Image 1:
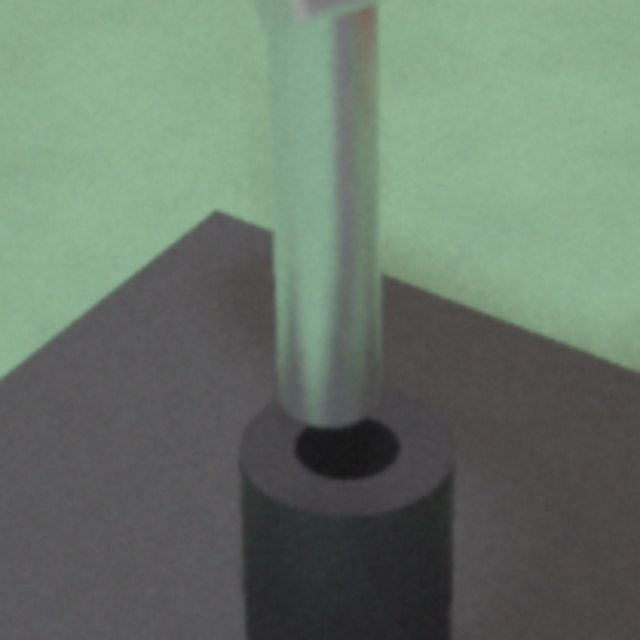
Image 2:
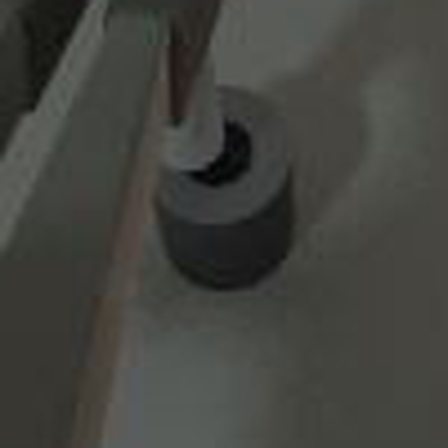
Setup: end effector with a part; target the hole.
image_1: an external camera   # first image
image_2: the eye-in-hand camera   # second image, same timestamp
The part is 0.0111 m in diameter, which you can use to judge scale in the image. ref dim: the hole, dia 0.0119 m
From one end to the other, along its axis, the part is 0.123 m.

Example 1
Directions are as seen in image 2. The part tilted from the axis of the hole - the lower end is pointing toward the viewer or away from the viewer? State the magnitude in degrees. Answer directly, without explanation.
0°

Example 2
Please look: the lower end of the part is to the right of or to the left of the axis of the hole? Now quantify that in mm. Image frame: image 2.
4 mm left

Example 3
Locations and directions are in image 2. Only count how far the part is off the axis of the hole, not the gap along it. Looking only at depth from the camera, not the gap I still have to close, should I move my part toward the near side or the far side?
Toward the far side.

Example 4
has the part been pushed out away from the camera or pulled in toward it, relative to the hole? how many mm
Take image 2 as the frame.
pulled in toward the camera, 1 mm

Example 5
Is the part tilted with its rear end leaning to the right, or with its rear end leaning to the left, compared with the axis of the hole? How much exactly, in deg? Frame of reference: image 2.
0°
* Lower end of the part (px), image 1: [330, 403]
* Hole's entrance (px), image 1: [347, 447]
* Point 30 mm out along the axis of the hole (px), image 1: [345, 222]
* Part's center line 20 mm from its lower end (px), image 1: [327, 250]
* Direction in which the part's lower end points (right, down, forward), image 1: [-0.02, 0.77, 0.64]
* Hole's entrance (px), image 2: [217, 152]
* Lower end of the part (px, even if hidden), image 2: [189, 140]
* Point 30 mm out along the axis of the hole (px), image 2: [203, 69]
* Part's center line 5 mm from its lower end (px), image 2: [186, 127]
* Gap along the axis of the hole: 9 mm
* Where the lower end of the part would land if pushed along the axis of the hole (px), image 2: [194, 163]
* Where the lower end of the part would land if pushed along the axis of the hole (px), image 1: [330, 467]

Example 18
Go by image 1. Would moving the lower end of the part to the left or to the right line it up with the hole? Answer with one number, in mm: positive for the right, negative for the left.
2

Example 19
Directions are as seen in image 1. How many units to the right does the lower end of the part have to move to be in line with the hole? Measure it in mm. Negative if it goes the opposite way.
2
